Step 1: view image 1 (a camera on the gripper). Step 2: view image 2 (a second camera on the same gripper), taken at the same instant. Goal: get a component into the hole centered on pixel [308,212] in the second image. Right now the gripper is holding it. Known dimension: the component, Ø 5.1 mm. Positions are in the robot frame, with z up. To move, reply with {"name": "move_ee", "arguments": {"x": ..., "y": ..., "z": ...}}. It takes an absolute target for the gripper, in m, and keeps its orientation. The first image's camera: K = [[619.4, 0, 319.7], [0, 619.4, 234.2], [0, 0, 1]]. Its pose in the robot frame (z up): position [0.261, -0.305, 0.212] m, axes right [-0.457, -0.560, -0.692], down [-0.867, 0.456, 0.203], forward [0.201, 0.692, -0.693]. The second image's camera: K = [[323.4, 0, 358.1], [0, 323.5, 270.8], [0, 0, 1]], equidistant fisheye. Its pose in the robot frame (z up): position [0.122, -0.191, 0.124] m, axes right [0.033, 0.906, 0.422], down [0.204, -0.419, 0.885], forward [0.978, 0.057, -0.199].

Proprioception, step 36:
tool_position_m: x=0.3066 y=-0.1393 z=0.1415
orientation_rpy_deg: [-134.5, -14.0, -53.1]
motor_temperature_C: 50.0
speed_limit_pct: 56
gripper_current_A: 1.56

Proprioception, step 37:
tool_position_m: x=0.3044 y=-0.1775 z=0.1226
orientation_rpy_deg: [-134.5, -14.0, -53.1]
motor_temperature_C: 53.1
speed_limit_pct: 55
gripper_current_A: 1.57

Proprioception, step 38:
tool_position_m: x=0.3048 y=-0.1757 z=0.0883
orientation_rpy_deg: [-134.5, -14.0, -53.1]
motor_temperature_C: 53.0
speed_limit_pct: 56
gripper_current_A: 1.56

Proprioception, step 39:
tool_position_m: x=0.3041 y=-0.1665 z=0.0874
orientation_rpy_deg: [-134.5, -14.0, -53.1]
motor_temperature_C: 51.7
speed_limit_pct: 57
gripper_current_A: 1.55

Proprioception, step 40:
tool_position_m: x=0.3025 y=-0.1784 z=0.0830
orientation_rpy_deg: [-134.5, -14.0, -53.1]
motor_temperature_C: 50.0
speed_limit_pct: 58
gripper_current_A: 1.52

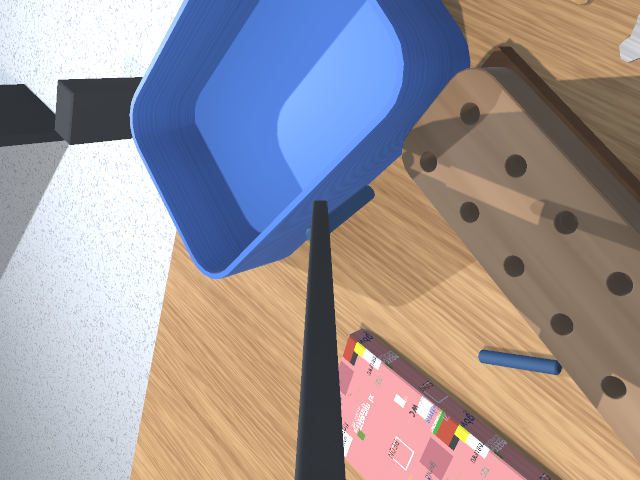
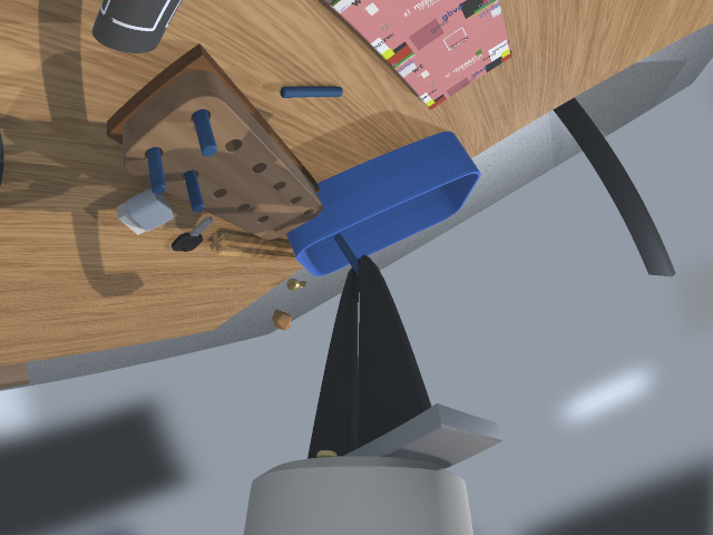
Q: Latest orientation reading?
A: [-134.5, -14.0, -53.1]
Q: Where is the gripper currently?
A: x=0.3025 y=-0.1784 z=0.0830
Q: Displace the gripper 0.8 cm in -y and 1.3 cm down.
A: {"name": "move_ee", "arguments": {"x": 0.3025, "y": -0.1864, "z": 0.0700}}
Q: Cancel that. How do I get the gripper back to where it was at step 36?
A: {"name": "move_ee", "arguments": {"x": 0.3066, "y": -0.1393, "z": 0.1415}}
